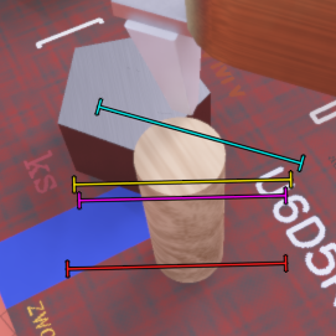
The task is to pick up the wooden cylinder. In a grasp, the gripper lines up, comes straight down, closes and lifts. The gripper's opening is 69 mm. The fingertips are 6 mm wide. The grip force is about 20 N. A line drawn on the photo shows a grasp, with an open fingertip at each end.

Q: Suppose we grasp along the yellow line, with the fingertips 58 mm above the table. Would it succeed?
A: Yes
